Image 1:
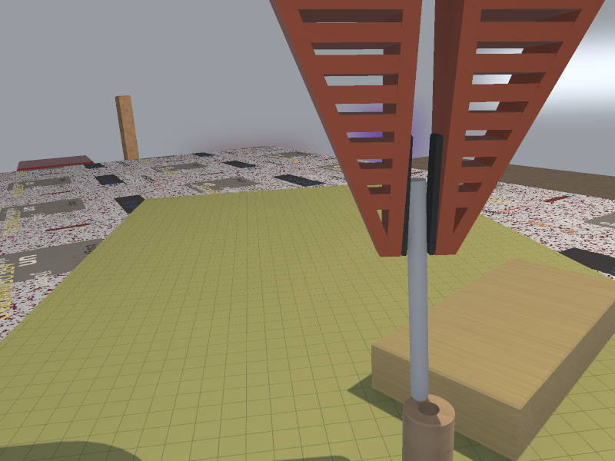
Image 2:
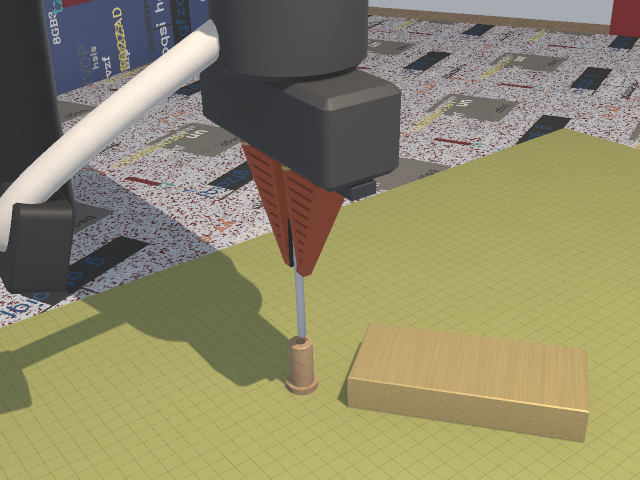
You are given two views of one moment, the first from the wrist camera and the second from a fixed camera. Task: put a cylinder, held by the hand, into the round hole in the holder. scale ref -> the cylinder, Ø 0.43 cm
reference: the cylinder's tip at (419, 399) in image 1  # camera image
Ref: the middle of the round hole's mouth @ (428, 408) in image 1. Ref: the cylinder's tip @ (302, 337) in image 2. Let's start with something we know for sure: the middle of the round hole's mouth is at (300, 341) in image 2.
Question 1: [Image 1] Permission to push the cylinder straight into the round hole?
No. Tilt the cylinder's tail end 2° right, pivoting on its lower end. Shift the cylinder 2.1 mm right and 1.6 mm towards the camera. Then guide it straight in.
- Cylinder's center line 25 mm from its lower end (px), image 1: (418, 306)
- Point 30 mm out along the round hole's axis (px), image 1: (432, 294)
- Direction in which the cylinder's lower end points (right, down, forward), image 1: [0.08, 0.96, 0.26]
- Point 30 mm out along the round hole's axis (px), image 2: (297, 289)
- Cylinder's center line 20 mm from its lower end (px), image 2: (300, 302)
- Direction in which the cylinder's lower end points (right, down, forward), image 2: [0.04, 0.90, 0.43]
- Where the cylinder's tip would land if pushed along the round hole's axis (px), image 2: (302, 338)
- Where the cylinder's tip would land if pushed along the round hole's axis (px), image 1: (419, 403)
